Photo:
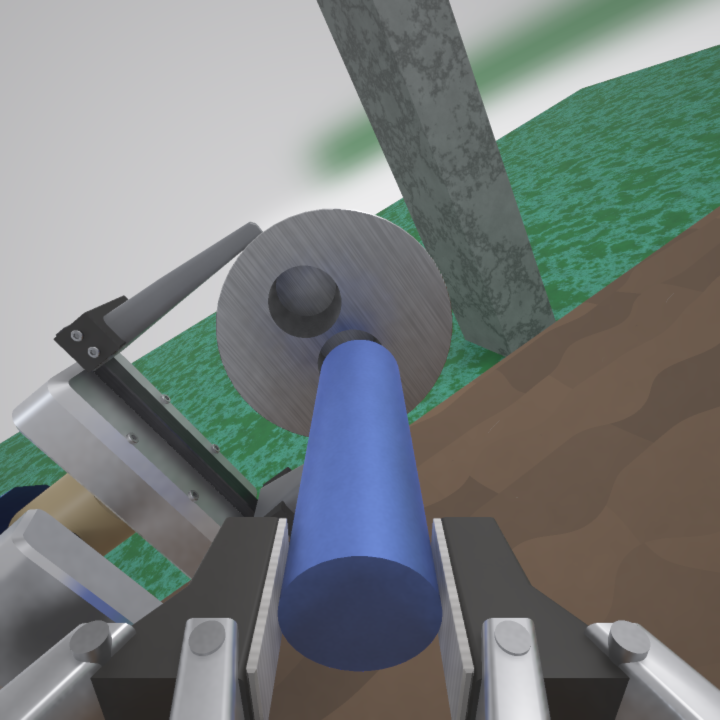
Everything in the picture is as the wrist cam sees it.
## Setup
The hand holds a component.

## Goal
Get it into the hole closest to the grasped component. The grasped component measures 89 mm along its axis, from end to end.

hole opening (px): [352, 363]
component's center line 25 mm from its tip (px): [360, 414]
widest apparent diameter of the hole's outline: 69 px
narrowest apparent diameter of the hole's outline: 66 px
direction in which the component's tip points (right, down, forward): [0.00, -0.40, 0.92]
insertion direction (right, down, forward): [-0.10, -0.29, 0.95]
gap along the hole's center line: 29.0 mm
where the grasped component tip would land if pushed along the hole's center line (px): [352, 352]
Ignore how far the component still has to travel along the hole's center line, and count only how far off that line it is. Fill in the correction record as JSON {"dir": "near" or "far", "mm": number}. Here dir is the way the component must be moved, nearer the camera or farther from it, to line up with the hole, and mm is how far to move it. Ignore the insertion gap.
{"dir": "far", "mm": 4.1}
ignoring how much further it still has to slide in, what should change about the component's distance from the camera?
make it farther
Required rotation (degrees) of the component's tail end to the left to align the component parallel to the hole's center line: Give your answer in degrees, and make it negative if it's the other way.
-7.3
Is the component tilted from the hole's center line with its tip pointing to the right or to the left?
right
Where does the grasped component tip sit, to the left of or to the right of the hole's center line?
right
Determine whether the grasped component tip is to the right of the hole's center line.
yes
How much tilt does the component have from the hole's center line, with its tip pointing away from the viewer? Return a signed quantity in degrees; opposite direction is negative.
-5.1
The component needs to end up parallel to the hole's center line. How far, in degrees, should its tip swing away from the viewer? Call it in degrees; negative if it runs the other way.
+5.1
